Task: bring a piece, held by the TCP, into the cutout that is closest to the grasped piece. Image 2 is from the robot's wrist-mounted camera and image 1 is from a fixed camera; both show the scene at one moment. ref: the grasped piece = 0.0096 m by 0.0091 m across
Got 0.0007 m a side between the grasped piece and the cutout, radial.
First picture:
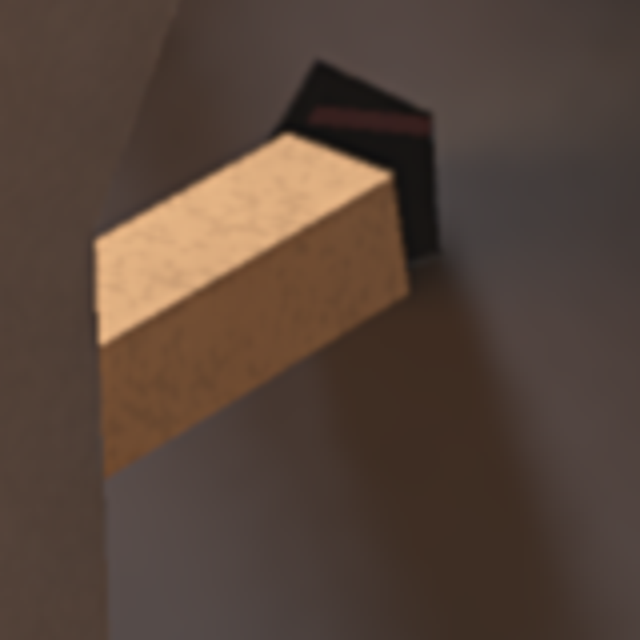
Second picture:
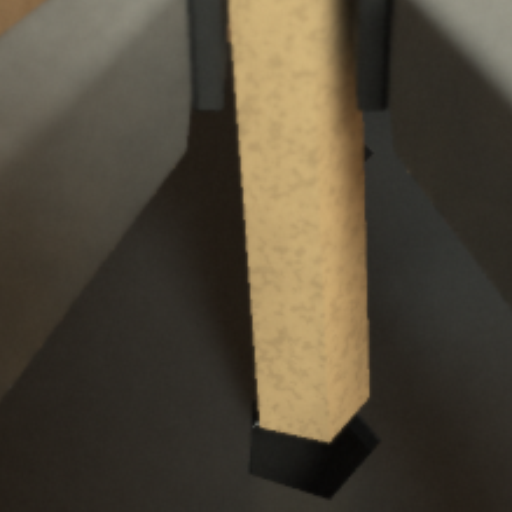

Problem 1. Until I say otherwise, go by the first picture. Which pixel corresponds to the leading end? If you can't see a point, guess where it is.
(336, 226)
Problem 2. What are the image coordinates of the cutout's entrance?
(353, 176)
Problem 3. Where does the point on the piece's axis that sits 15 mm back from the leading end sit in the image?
(159, 329)
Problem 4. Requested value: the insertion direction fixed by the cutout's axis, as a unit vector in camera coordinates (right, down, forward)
[0.68, -0.24, 0.69]
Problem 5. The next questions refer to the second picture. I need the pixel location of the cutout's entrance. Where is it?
(308, 438)
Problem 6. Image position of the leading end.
(309, 405)
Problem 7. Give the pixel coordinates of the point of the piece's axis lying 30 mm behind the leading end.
(294, 106)
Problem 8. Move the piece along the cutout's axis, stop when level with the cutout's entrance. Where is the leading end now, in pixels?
(309, 417)
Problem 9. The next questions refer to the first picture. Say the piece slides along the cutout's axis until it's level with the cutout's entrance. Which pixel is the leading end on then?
(355, 218)
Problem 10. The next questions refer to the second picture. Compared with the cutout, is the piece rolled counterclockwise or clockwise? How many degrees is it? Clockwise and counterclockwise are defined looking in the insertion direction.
counterclockwise, 2 degrees
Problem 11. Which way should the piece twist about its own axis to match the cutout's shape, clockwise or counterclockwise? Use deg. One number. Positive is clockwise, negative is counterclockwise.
+2
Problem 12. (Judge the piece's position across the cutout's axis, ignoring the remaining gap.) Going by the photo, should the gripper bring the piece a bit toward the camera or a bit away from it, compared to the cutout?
A bit toward the camera, 2.1 mm.
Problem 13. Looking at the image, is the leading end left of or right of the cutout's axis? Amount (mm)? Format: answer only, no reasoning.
right, 0.1 mm
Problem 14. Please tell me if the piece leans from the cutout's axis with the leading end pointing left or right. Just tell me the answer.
right
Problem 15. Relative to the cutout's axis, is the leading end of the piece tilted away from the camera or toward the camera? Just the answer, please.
toward
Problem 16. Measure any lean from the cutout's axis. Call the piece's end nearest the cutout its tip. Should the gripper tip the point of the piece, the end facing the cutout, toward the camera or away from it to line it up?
Away from it
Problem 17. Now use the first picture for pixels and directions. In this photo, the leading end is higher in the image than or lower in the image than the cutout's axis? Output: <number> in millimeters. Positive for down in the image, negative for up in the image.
+2.0
